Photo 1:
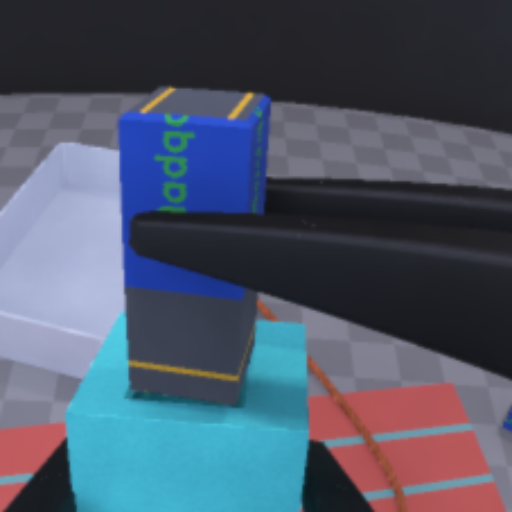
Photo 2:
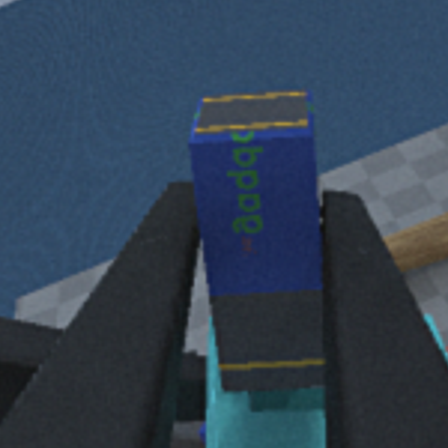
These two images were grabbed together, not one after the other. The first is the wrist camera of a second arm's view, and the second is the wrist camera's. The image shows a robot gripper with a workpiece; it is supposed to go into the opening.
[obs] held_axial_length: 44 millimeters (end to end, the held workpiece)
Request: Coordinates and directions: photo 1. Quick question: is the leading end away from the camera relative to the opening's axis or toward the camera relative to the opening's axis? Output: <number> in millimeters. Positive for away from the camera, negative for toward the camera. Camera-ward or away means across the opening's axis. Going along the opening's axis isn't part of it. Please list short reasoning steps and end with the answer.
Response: Photo 1: leading end at (194, 370), opening at (191, 375)
Photo 2: leading end at (277, 361), opening at (304, 374)
Let g be the gap along the axis, d the offset away from photo 1's camera, and s the offset to the right in photo 1
s ≈ 0.6 mm
In photo 1 it looks 0.8 mm out along the axis: 0.89 g + 0.46 d = 0.8
In photo 2 it looks -4.7 mm across the axis (right is positive): 0.96 d + 0.29 s = -4.7
Solving: g = 3.5 mm, d = -5.1 mm
Answer: -5.1

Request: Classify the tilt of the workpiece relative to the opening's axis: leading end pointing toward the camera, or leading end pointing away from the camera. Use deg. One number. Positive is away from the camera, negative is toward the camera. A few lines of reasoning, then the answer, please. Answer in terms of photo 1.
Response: Leading end at (194, 370)
30 mm back along its center line: (197, 198)
If it were straight, that would be at (199, 189)
The difference has a component of 6.4 px toward the camera
At about 1.52 px/mm, that's 6.4 / 1.52 = 4.2 mm
Its rear end leans asin(4.2 / 30) = 8° that way, so its leading end points away from the camera
Answer: 8

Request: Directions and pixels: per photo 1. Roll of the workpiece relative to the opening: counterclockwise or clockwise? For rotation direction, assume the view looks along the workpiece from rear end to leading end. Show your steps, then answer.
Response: Across its leading end, its midline runs from (149, 363) to (240, 377)
Matched to the opening, that would run from (148, 366) to (241, 374)
So it's rolled about 6° clockwise
Answer: clockwise

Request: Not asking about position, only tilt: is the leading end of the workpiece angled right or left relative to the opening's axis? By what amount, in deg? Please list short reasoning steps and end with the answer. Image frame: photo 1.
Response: Leading end at (194, 370)
30 mm back along its center line: (197, 198)
If it were straight, that would be at (199, 189)
The difference has a component of 1.9 px left
At about 6.92 px/mm, that's 1.9 / 6.92 = 0.3 mm
Its rear end leans asin(0.3 / 30) = 1° that way, so its leading end points right
Answer: right, 1 deg

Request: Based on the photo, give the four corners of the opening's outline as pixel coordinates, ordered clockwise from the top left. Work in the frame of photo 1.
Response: (149, 349), (245, 356), (238, 404), (130, 396)

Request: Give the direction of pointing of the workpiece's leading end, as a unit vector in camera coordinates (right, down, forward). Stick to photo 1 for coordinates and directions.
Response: [-0.03, 0.76, 0.65]

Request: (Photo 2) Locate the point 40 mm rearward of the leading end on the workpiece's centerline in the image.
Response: (255, 137)

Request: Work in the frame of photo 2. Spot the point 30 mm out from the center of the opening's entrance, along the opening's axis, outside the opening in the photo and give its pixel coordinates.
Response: (319, 215)

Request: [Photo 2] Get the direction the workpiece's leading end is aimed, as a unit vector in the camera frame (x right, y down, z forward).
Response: [0.06, 0.88, 0.47]

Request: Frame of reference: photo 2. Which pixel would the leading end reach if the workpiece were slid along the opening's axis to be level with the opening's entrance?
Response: (275, 378)

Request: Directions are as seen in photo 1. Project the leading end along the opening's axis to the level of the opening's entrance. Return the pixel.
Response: (194, 389)

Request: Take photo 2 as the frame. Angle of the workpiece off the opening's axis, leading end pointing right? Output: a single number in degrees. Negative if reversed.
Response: 8

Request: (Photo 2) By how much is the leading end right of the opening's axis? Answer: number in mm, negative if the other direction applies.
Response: -4.7
